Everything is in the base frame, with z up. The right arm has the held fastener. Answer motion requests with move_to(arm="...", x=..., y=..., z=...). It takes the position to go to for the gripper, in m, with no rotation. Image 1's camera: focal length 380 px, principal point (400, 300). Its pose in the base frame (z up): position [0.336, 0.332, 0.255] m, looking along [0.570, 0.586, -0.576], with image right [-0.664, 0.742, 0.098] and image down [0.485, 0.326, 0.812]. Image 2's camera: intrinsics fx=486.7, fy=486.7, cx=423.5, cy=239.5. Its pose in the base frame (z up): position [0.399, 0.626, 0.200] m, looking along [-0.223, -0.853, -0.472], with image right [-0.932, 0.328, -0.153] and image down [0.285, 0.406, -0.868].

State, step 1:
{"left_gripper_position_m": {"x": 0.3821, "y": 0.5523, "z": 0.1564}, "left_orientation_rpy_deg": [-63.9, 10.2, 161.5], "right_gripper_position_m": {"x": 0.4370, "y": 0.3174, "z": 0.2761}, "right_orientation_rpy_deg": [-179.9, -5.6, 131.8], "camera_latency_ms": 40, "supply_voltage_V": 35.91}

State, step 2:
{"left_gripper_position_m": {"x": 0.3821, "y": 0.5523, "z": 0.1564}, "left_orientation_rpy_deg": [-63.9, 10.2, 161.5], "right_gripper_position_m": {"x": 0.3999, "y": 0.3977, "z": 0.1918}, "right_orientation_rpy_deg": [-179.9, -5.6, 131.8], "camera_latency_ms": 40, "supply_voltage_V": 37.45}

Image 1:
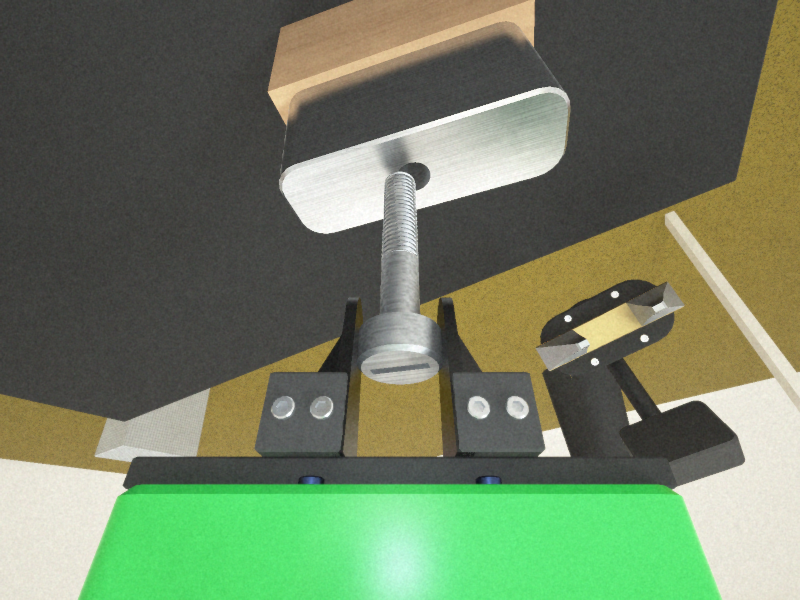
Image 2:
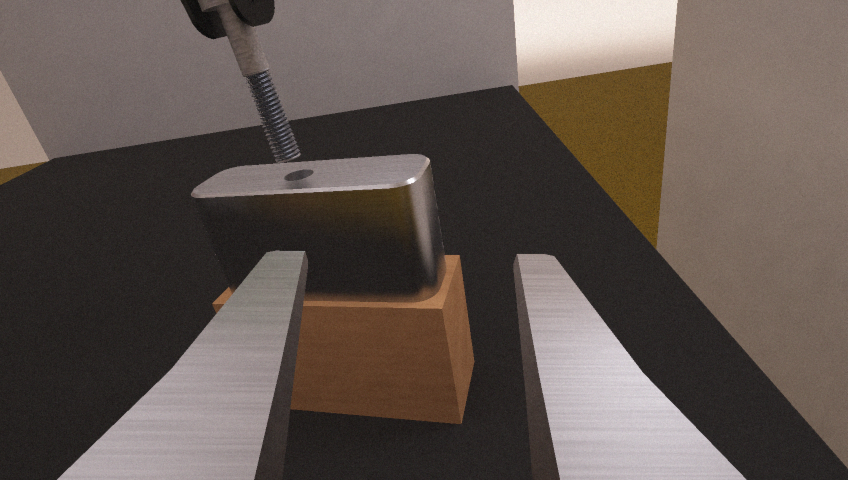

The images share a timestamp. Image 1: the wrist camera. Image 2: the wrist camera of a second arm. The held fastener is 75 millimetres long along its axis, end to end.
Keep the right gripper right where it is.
move_to(arm="right", x=0.3999, y=0.3977, z=0.1918)
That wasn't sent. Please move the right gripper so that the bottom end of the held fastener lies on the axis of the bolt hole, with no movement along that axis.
move_to(arm="right", x=0.3978, y=0.4038, z=0.1918)
